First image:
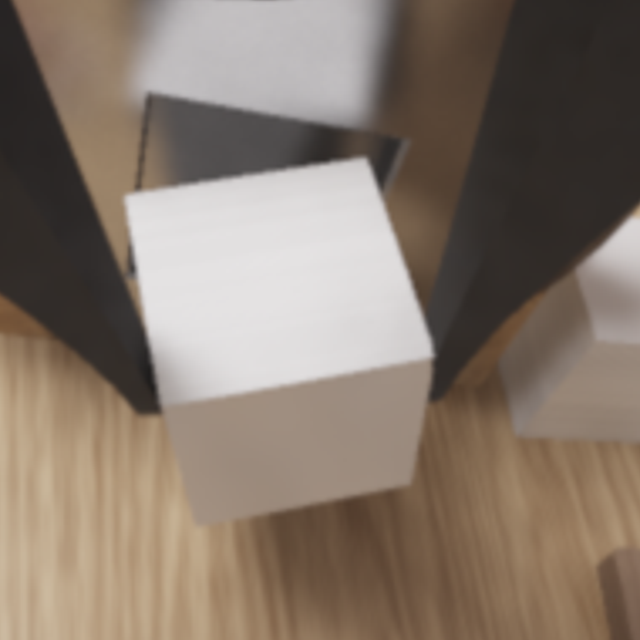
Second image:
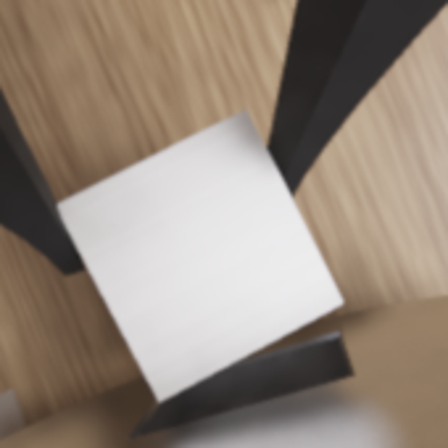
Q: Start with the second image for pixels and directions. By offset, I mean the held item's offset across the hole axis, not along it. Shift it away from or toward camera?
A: Toward

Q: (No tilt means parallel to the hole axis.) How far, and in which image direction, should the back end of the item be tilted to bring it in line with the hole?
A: 9° to the right
